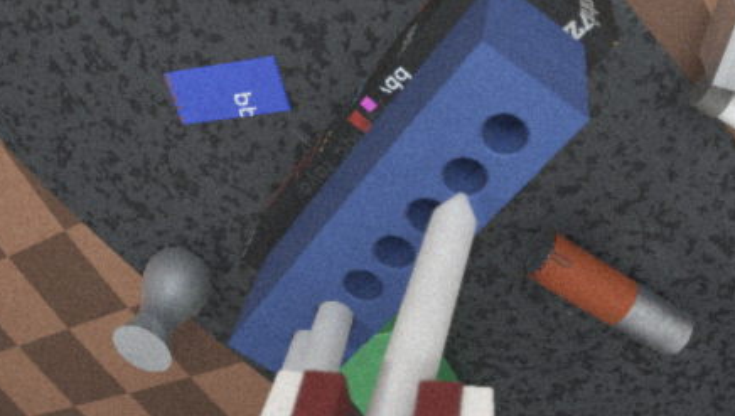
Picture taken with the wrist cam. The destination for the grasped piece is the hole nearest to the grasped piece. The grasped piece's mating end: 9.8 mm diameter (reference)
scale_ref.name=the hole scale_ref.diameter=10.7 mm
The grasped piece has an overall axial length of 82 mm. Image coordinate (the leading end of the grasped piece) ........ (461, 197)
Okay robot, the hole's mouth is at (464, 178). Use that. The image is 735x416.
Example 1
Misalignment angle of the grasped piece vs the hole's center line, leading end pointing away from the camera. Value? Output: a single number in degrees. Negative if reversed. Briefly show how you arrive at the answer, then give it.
If it were straight, the grasped piece would be seen about 36° from end-on
It's seen about 39° from end-on
Its tail end leans 39 - 36 = 3° away from the camera, so its leading end points towards the camera
Answer: -3
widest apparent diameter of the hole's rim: 46 px
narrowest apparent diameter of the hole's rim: 37 px
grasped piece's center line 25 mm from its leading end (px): (439, 270)
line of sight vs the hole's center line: 34°
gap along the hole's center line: 6.7 mm
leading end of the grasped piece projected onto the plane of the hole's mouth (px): (464, 180)
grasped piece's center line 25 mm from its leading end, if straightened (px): (449, 268)
